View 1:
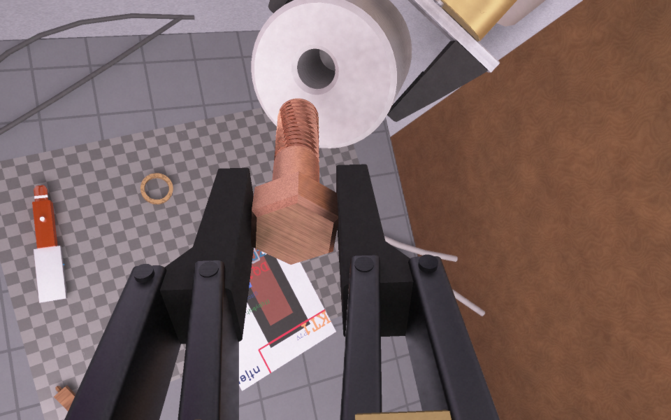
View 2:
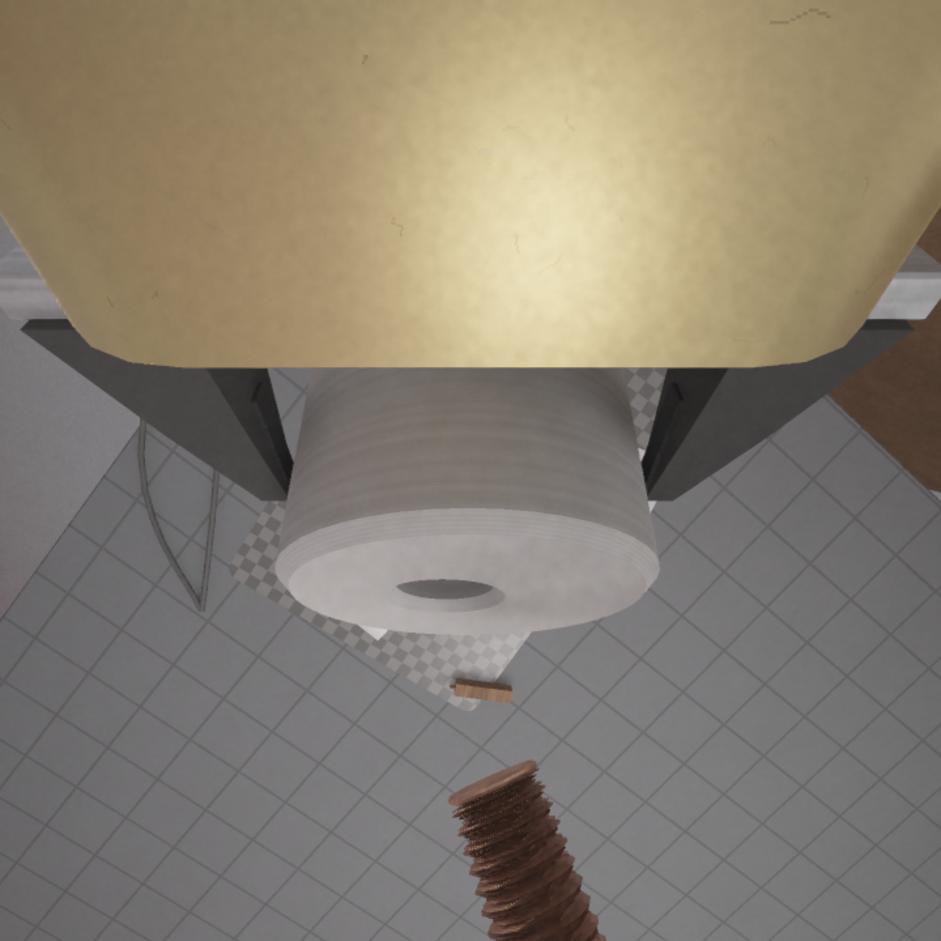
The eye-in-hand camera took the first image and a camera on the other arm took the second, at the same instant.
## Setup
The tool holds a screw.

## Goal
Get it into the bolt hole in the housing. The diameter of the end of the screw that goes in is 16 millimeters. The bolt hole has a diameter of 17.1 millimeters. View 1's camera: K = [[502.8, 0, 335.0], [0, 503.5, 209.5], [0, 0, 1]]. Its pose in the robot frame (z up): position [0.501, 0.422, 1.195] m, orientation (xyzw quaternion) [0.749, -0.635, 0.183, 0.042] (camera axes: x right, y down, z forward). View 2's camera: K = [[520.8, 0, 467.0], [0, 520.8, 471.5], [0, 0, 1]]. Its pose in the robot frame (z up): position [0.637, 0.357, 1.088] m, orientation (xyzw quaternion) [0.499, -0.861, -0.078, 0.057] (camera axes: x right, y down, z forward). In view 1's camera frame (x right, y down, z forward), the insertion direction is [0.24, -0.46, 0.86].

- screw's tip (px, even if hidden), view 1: (298, 115)
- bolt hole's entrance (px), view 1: (314, 70)
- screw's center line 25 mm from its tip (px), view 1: (297, 152)
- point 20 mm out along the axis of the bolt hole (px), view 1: (300, 81)
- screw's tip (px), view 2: (491, 777)
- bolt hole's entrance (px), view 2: (444, 597)
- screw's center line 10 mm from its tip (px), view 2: (515, 848)
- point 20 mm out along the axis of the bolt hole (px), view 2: (441, 725)
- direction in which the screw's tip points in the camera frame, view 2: [-0.36, -0.83, 0.44]
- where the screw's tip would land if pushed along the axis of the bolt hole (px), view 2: (488, 609)
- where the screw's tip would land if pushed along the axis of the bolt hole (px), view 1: (317, 96)
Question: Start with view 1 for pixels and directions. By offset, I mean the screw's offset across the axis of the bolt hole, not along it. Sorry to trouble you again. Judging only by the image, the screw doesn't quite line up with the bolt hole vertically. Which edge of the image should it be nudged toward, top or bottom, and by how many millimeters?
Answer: Top, 11 mm
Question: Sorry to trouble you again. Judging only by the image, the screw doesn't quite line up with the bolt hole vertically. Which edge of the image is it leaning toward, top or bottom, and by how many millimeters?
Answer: Bottom, 11 mm
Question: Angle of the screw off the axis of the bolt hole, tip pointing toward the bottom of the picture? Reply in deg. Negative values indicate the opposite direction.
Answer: -13.7
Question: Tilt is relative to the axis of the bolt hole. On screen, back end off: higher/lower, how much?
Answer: Lower, 13.7°
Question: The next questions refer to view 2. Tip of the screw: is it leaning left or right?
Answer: Left.
